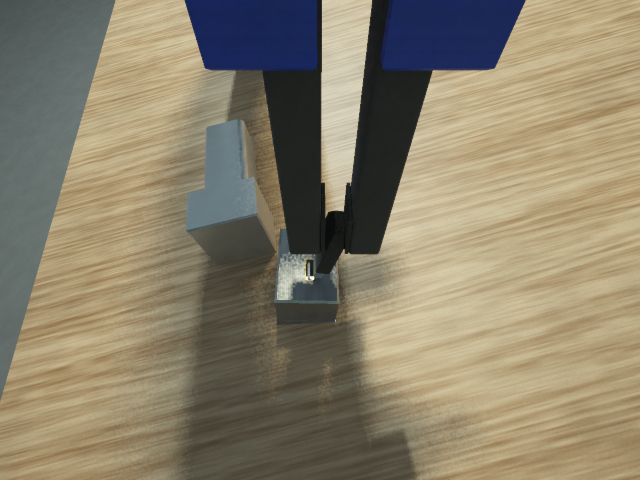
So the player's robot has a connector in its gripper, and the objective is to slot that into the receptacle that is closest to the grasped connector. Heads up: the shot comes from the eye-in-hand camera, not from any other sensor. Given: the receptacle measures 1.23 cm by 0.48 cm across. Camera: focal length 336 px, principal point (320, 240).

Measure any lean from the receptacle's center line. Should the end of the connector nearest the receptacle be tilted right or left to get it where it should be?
right
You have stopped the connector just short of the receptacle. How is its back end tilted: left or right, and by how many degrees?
Right, 9.8°
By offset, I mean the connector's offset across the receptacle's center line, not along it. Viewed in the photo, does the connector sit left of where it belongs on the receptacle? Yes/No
No
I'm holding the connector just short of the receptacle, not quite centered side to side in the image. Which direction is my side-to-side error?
Rightward.
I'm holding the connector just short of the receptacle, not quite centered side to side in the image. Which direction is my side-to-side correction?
Leftward.
